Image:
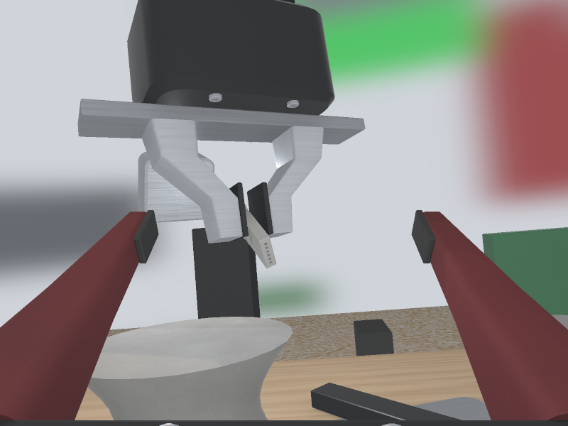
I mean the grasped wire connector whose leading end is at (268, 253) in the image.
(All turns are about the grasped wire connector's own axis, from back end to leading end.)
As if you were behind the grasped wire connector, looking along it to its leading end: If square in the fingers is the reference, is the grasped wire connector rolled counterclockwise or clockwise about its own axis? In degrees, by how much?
23 degrees clockwise
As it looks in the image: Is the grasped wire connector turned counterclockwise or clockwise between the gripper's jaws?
counterclockwise
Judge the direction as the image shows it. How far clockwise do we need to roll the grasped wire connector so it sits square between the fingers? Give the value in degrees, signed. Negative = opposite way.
23
